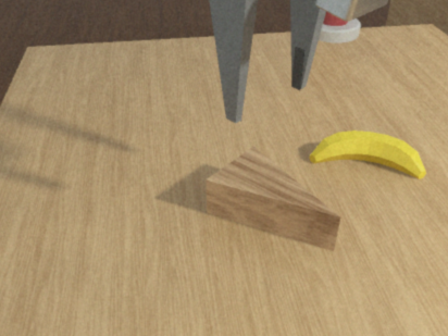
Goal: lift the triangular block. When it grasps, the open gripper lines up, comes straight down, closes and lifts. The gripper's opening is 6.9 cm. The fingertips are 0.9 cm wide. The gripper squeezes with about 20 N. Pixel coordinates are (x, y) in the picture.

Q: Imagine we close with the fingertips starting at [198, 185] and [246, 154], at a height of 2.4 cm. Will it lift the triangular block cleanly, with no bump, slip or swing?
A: No.
